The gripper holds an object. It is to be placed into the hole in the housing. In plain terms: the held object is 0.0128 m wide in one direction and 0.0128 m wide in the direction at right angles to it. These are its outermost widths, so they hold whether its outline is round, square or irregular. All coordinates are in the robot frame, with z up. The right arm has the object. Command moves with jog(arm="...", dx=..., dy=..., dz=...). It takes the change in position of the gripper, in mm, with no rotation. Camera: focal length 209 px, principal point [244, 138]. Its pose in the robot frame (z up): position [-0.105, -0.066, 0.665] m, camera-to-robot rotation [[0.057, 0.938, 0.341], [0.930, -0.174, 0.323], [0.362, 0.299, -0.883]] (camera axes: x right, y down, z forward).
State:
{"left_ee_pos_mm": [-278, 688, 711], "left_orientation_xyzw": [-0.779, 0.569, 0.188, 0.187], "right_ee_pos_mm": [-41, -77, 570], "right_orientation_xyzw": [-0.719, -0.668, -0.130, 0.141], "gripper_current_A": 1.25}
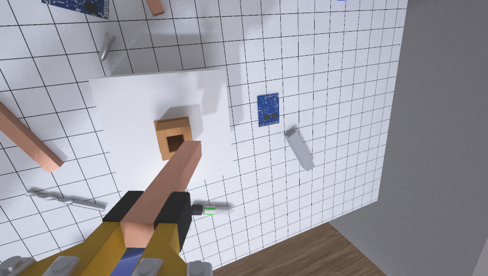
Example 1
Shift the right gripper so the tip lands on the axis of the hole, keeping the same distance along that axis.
jog(arm="right", dx=0, dy=-12, dz=0)
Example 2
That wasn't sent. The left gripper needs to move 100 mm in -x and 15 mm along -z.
jog(arm="left", dx=-100, dy=0, dz=-15)
